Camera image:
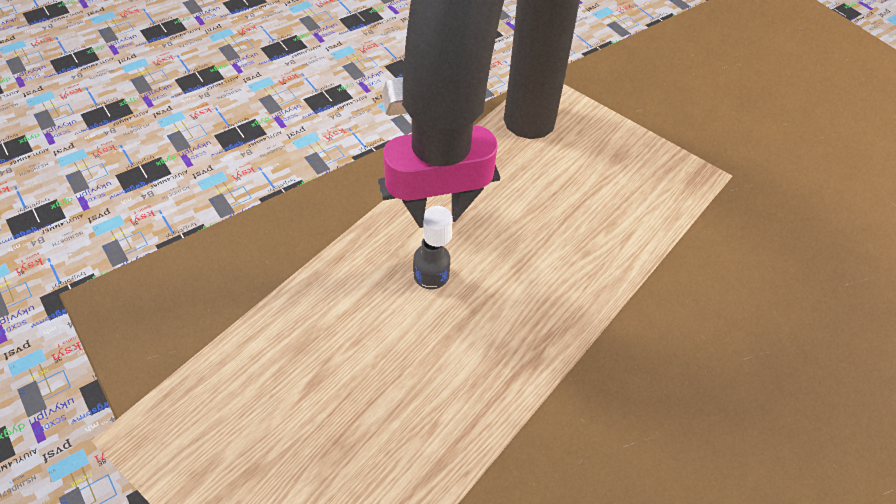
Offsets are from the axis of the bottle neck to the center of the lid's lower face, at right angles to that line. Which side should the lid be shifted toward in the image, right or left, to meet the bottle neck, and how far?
Left, 4 mm
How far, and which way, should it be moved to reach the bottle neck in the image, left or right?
4 mm left
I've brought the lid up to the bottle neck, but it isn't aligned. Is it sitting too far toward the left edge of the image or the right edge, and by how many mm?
The right edge, 4 mm
